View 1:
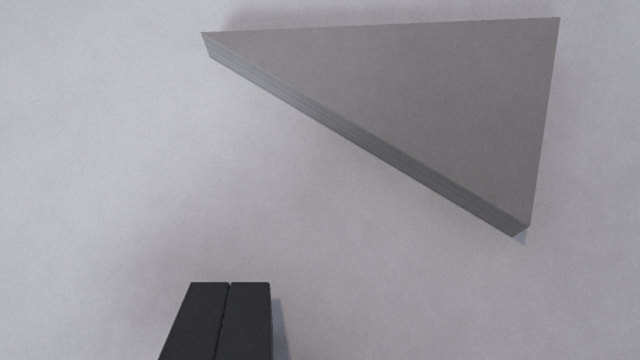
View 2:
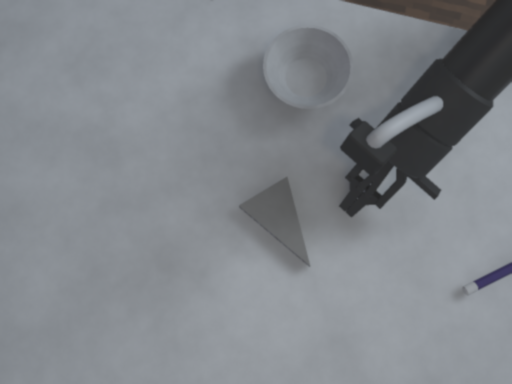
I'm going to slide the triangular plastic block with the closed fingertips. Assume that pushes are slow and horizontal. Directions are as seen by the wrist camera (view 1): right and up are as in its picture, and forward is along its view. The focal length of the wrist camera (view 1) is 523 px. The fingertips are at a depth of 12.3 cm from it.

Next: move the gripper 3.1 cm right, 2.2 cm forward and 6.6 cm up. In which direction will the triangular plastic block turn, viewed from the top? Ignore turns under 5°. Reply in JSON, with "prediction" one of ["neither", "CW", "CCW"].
{"prediction": "CW"}
